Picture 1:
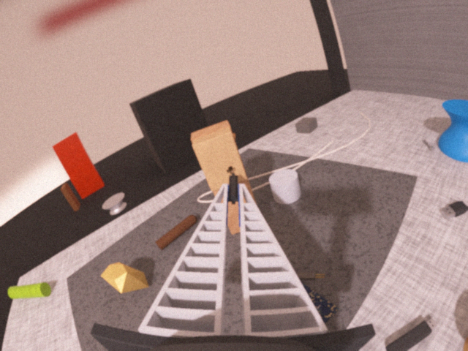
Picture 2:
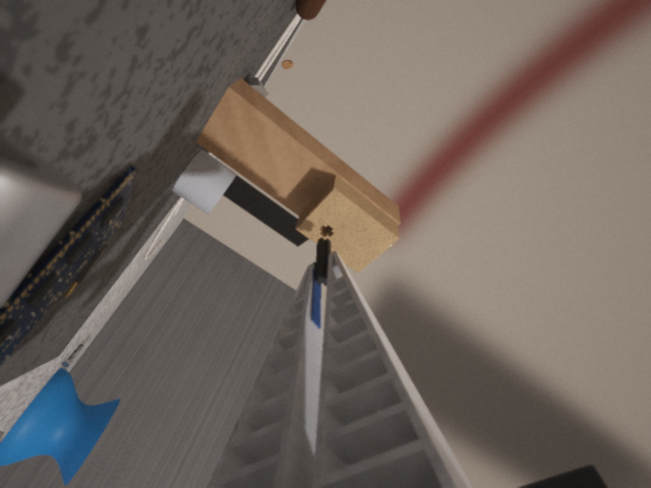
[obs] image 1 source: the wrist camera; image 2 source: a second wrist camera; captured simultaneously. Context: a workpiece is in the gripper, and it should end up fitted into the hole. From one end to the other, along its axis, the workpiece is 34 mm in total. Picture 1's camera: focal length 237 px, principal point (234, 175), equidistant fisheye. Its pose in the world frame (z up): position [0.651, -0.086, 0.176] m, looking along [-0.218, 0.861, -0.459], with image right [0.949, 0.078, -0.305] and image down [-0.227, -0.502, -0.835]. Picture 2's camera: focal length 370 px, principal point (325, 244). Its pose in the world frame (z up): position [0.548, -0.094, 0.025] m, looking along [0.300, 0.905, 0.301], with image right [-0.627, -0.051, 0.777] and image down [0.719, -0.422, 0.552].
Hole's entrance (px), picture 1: (231, 170)
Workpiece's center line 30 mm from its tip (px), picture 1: (233, 196)
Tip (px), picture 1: (233, 176)
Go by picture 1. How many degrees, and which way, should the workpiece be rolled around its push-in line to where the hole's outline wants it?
18° counterclockwise.
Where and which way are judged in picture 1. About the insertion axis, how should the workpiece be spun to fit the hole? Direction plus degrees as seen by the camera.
CCW 18°
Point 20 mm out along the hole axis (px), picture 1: (234, 180)
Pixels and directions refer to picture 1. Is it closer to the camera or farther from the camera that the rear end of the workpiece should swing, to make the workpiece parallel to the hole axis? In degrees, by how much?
0°
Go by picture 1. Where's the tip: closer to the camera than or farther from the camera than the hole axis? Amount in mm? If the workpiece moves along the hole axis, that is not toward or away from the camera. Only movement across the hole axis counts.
Farther, 0.3 mm
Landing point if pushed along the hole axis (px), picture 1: (231, 170)
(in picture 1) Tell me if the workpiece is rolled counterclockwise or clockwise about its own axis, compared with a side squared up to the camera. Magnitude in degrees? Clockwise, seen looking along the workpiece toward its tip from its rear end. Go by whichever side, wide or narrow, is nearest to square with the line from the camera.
Can't tell exactly from this view: somewhere between 9° clockwise and 23° counterclockwise. A closer look or another angle would help.
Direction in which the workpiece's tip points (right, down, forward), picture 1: [0.00, -0.48, 0.88]
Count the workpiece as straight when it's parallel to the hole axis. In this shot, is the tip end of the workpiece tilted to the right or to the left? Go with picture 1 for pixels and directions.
It's tilted to the right.
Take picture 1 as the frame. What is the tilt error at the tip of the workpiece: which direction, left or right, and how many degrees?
Right, 9°
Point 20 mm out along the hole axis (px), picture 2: (322, 252)
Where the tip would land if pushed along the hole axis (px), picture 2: (325, 231)
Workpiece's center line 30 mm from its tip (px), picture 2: (323, 274)
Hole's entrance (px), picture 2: (326, 231)
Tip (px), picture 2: (323, 243)
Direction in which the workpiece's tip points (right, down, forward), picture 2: [0.00, -0.48, 0.88]
